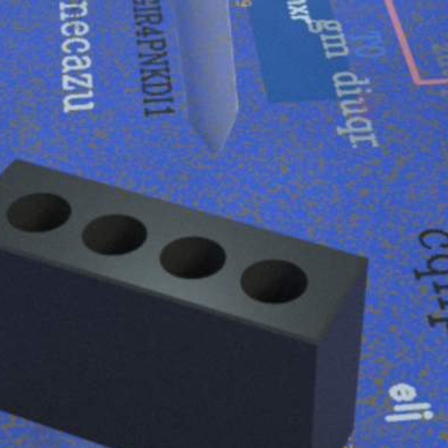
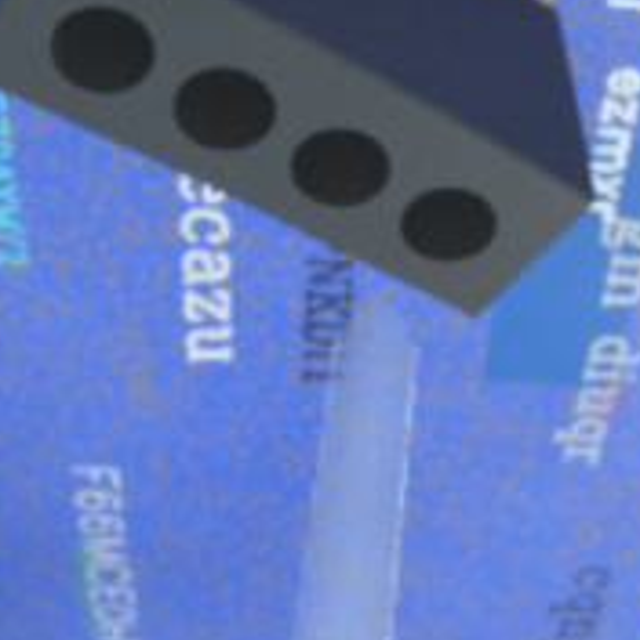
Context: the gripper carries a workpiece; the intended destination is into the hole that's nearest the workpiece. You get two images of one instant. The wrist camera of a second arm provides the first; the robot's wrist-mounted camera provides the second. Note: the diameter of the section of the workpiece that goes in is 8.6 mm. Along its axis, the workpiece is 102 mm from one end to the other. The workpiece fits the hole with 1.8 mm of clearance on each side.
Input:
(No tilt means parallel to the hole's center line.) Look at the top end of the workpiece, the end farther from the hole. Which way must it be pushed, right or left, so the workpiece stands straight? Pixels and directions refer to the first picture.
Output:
Right
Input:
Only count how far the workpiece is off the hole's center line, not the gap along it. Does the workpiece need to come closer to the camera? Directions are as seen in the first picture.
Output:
Yes.
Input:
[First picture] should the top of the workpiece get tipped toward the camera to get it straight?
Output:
no
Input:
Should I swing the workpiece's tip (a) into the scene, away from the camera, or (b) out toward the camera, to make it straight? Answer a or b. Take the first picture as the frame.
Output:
b
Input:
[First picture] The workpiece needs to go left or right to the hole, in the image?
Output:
Left
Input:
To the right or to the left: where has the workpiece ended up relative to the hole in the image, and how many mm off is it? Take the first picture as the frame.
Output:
To the right, 4.6 mm
